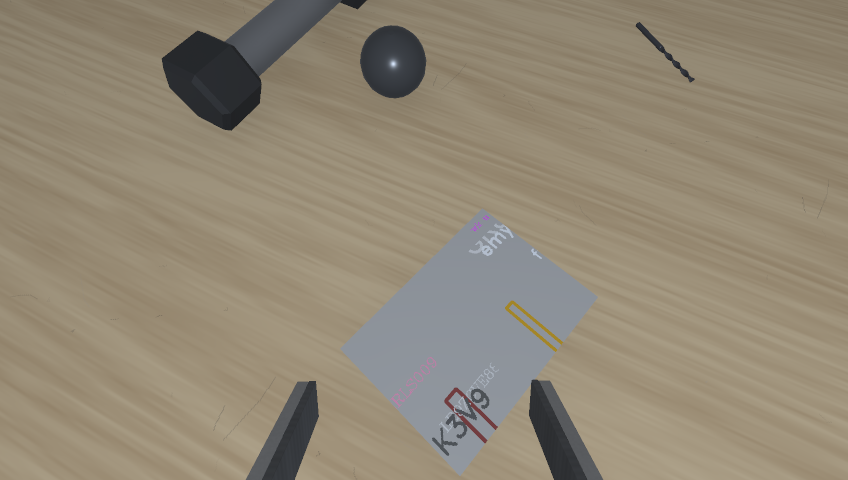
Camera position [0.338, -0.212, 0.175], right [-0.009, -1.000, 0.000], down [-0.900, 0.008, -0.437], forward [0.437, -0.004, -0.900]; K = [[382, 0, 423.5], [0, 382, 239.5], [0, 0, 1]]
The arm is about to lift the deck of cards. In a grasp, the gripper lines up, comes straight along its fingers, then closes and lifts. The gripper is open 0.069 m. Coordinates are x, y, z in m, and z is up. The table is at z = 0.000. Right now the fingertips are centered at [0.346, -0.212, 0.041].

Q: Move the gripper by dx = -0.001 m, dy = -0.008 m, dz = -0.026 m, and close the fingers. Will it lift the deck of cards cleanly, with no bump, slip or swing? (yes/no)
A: no

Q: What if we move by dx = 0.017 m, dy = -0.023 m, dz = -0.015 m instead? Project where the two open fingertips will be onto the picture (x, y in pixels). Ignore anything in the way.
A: [393, 350] and [574, 349]

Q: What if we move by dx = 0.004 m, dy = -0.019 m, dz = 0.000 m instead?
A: [376, 383] and [584, 382]
